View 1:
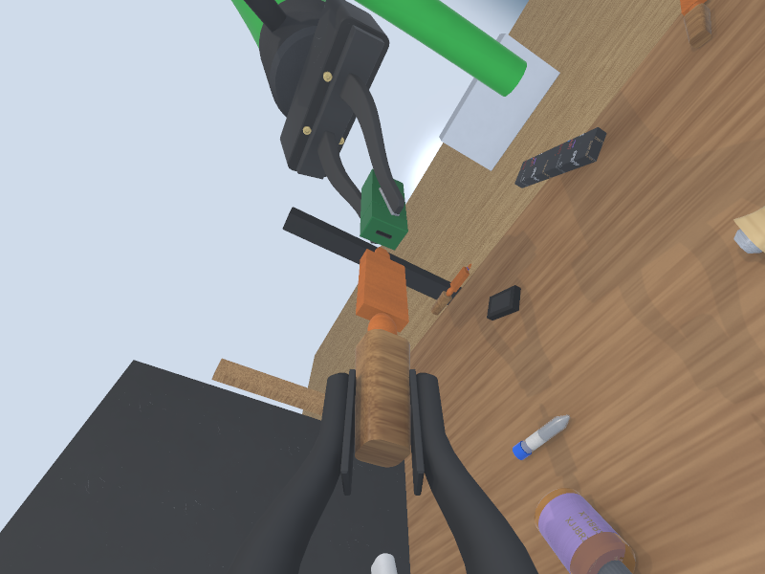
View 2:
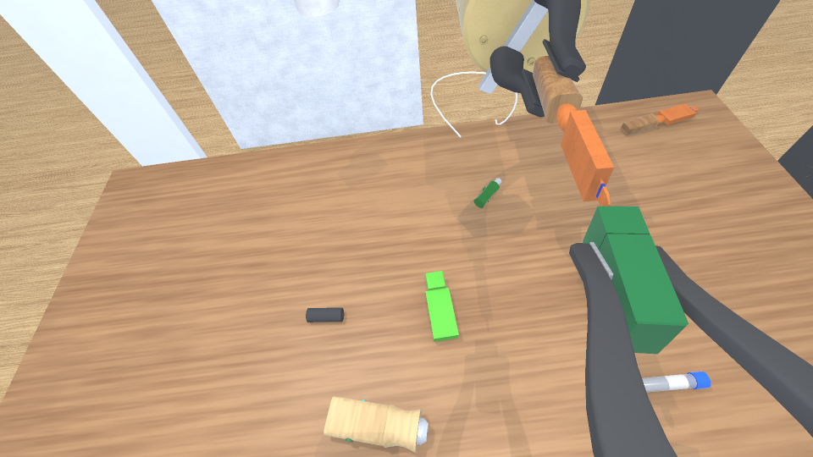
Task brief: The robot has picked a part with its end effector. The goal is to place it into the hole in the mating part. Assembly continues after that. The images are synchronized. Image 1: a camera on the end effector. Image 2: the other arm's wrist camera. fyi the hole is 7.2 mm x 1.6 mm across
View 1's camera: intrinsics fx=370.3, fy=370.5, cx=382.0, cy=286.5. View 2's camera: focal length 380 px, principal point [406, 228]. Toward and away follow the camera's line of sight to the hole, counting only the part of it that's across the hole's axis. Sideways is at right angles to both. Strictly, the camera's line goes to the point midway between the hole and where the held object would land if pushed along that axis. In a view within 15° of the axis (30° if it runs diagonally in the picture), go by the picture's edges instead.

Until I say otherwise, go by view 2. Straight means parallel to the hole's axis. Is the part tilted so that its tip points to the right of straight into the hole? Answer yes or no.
yes

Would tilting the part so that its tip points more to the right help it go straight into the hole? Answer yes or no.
no

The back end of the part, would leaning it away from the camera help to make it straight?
Yes

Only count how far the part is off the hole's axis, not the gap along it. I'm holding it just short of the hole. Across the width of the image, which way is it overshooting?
To the right.
